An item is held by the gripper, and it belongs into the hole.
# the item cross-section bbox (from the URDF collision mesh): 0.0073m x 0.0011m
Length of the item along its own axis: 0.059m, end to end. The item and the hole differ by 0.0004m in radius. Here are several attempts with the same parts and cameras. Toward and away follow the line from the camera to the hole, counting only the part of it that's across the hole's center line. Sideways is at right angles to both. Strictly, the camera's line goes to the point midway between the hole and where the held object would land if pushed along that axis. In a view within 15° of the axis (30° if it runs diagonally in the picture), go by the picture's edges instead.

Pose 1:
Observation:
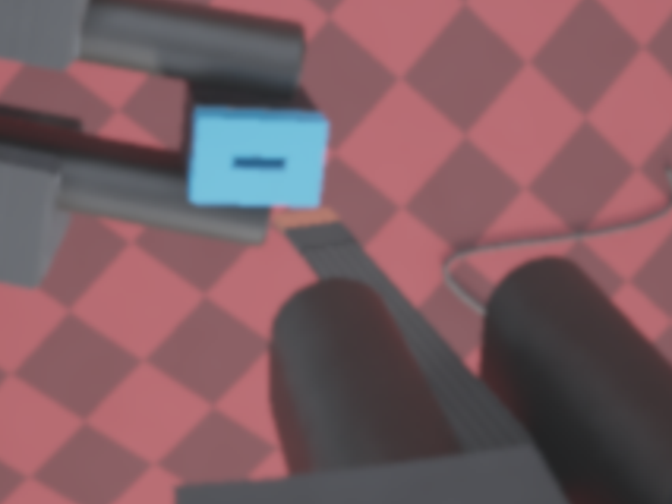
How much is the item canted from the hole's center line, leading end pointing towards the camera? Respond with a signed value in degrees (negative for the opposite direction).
+4

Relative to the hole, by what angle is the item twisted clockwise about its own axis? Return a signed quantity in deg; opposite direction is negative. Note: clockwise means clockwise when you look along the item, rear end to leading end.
-6

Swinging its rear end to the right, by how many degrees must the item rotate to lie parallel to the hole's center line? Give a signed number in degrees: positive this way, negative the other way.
-7

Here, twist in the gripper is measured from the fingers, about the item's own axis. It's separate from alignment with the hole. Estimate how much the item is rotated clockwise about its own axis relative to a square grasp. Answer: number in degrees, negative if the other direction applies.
0

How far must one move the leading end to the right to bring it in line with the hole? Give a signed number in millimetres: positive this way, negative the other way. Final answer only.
-2.4

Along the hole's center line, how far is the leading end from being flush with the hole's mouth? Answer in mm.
29.8 mm

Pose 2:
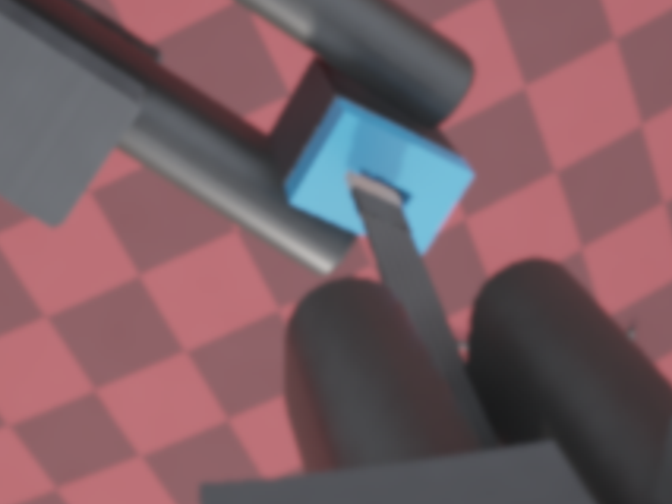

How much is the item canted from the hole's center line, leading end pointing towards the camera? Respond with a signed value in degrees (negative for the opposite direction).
+2

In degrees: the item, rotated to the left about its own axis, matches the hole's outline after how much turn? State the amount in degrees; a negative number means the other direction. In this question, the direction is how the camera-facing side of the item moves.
0

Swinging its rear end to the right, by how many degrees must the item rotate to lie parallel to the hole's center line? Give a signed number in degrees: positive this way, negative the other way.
+3

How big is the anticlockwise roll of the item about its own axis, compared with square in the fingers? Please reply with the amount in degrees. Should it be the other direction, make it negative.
-29

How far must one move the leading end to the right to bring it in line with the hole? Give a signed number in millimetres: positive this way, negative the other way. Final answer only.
+1.3

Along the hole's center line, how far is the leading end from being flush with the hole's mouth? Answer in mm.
0.5 mm

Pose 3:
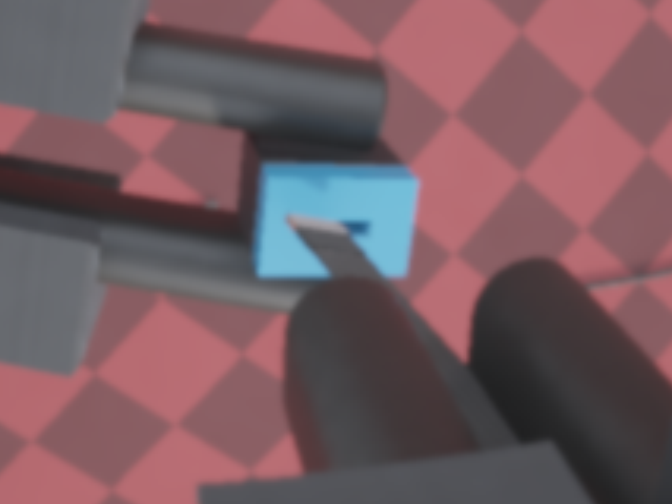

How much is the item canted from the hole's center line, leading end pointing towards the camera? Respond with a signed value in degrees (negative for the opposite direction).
+5

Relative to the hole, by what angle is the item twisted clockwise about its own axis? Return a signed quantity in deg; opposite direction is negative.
+12

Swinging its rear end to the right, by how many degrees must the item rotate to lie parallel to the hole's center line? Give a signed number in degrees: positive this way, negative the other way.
-6

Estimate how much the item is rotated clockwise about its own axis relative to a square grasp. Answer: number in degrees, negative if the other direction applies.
+17

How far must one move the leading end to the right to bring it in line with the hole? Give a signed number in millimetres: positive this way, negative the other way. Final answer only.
+2.6

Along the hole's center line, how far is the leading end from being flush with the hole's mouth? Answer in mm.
2.4 mm
